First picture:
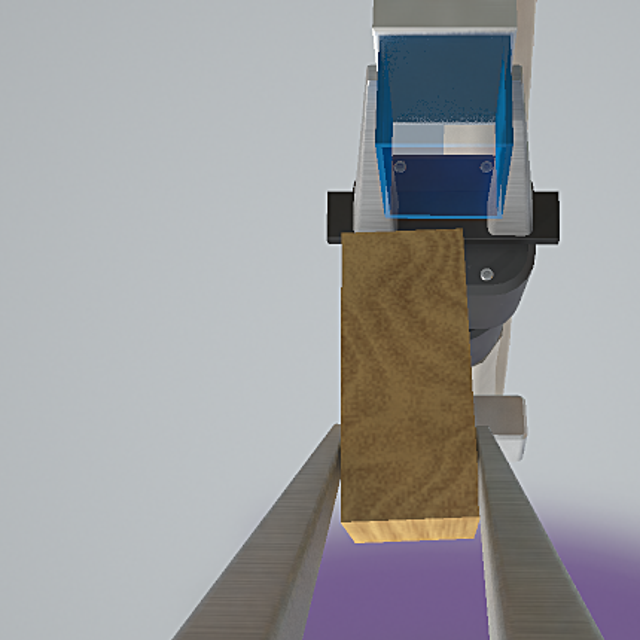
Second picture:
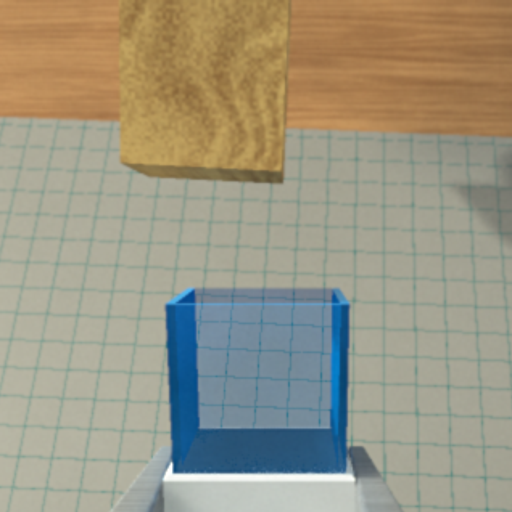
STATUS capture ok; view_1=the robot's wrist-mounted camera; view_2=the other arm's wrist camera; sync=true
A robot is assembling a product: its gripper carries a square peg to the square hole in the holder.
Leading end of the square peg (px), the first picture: (404, 262)
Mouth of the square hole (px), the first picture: (443, 184)
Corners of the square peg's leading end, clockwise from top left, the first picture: (341, 233), (462, 228), (459, 287), (354, 291)
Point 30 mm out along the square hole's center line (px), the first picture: (443, 295)
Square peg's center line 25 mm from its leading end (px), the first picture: (407, 359)
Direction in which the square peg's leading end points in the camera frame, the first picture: [-0.04, -0.94, 0.33]
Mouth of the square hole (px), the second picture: (260, 295)
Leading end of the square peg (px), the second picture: (209, 174)
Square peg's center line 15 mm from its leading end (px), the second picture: (211, 85)
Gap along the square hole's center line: 21.6 mm
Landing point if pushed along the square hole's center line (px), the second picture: (212, 294)
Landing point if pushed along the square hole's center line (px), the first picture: (406, 183)

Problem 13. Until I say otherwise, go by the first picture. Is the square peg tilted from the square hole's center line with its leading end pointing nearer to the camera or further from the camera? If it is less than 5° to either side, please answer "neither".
neither

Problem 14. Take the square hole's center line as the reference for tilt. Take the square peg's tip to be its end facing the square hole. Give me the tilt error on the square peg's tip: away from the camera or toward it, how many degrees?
Away from the camera, 2°

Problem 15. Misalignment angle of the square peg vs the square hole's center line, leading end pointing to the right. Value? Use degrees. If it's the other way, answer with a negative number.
-3

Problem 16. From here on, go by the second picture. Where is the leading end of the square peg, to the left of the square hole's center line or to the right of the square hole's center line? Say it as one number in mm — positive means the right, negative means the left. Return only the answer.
-9.1

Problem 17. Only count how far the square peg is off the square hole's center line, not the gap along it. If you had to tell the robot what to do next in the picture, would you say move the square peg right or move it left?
I'd say move it right.

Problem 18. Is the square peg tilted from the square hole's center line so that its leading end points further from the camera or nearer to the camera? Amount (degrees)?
2° nearer
